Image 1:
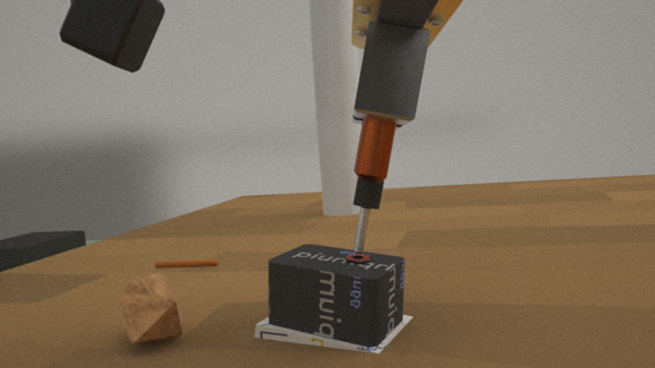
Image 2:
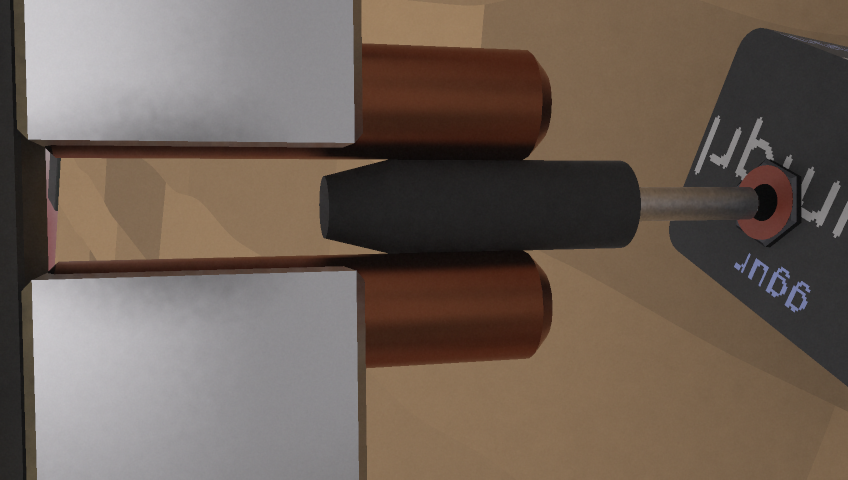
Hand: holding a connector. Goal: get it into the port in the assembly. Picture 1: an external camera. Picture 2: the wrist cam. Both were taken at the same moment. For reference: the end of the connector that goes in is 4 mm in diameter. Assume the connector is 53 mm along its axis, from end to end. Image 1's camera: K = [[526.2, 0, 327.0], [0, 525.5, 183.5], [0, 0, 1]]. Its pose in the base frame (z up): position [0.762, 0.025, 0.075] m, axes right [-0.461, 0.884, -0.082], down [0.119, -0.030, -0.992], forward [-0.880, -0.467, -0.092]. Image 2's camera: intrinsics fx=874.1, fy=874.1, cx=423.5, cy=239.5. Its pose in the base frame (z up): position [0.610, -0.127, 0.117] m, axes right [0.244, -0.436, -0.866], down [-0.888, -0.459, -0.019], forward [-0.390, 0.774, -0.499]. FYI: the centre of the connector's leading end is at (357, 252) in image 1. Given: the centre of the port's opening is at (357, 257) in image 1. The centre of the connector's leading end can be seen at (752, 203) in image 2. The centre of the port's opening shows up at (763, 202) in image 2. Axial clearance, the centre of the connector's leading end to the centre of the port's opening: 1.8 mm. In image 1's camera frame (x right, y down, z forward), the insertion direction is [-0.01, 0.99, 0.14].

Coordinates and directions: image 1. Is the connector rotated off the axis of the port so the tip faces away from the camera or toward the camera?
Toward
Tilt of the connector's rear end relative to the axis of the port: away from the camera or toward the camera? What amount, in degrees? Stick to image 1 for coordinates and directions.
Away, 5 deg
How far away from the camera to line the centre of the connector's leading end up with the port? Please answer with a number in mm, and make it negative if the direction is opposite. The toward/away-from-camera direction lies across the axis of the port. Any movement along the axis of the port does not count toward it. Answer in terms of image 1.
-0.2
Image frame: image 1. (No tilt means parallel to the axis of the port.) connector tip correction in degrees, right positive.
9
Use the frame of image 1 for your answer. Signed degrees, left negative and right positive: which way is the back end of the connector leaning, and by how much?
+9°
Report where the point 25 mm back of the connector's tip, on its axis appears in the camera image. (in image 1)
(369, 188)
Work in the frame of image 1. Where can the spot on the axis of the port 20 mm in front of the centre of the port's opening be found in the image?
(358, 206)
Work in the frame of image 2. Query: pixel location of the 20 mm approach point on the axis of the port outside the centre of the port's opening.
(631, 187)
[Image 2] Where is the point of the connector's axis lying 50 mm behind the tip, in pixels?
(348, 207)
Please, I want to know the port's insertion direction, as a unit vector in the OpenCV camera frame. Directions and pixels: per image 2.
[0.91, 0.07, 0.42]
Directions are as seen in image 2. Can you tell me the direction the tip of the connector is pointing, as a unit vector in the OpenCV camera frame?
[0.96, -0.02, 0.27]
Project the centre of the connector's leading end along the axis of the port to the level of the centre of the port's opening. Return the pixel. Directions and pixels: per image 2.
(763, 204)
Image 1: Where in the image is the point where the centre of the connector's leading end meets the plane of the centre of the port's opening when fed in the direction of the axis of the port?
(357, 257)
